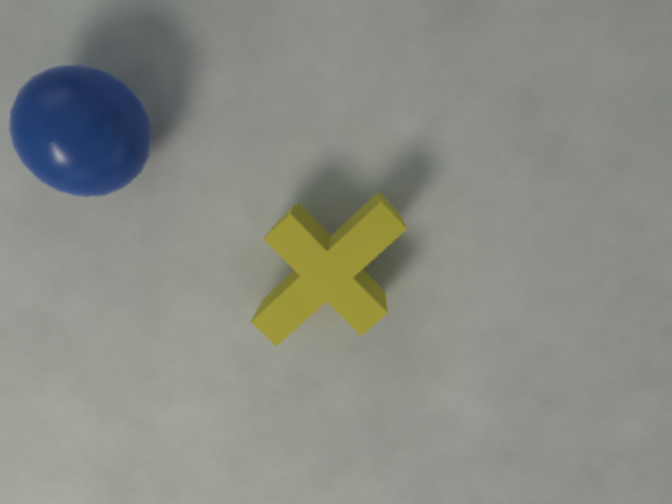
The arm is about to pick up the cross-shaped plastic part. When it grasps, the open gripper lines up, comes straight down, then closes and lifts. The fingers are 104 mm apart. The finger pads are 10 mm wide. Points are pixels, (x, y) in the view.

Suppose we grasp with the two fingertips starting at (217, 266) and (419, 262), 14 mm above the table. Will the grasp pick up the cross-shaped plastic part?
Yes
